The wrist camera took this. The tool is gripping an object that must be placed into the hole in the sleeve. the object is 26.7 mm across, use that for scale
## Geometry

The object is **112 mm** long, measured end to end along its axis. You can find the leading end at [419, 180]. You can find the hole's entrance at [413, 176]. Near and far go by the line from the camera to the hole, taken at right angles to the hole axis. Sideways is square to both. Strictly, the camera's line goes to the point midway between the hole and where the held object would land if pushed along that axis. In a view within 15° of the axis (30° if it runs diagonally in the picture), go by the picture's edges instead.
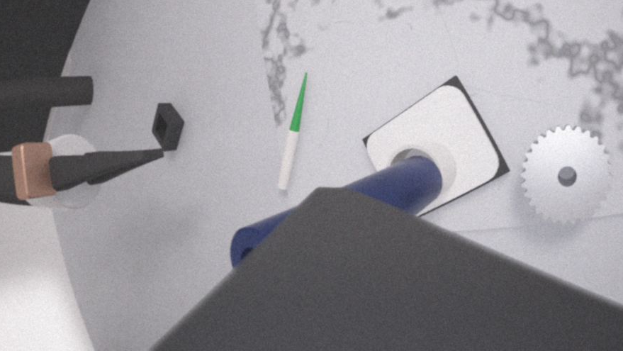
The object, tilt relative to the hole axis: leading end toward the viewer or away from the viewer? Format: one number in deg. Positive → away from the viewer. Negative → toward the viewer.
-2.1
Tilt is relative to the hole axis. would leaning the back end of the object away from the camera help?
no
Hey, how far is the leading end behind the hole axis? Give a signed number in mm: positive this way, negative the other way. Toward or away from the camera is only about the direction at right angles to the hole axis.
-3.5
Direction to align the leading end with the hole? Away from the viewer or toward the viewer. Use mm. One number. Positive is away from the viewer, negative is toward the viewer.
3.5
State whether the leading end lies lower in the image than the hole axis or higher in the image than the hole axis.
Lower
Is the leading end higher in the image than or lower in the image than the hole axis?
Lower
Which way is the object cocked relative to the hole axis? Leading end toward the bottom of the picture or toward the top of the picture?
Up
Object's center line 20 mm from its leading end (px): [402, 190]
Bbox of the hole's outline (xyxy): [388, 148, 438, 203]
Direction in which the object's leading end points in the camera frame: [0.64, -0.16, 0.76]
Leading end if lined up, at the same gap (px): [411, 176]
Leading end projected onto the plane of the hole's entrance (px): [421, 179]
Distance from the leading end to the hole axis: 4.9 mm
